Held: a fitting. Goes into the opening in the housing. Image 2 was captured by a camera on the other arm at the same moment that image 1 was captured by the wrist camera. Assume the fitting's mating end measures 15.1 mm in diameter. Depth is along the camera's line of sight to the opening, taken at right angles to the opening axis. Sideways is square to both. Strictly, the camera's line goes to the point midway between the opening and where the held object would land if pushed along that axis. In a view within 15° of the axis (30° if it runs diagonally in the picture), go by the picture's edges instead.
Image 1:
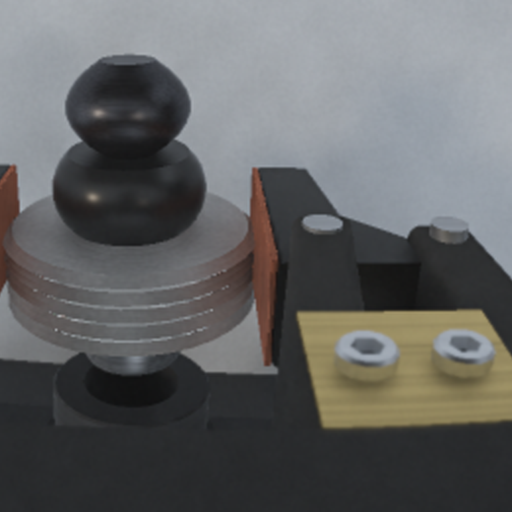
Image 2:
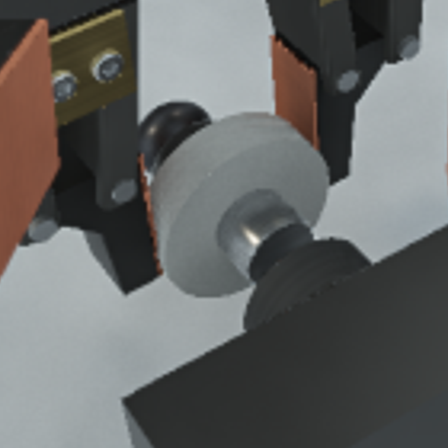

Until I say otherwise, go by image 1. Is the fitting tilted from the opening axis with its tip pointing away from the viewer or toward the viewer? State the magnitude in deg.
away, 2°
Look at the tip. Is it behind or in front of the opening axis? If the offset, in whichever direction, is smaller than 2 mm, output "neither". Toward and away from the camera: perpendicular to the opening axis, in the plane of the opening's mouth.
in front
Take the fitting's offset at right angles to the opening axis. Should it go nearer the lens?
No
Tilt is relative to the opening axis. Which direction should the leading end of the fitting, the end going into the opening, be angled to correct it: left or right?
left
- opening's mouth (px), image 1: (131, 380)
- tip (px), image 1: (133, 349)
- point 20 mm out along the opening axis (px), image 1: (133, 270)
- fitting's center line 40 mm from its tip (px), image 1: (127, 95)
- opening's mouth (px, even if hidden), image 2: (303, 294)
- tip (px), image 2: (281, 254)
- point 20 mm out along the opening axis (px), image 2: (248, 230)
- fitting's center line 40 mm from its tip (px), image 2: (171, 135)
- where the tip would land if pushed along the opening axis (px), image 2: (304, 281)
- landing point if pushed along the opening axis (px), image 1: (132, 391)
